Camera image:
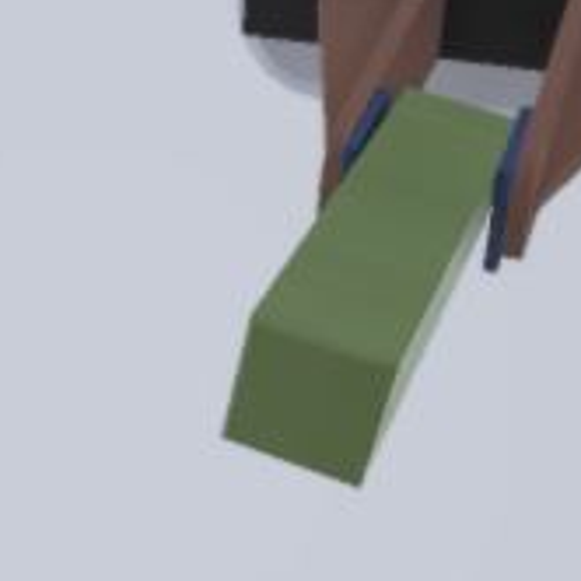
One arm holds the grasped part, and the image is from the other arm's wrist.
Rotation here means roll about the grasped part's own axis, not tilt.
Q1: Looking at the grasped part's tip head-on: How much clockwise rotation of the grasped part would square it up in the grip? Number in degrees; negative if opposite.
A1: -9.0
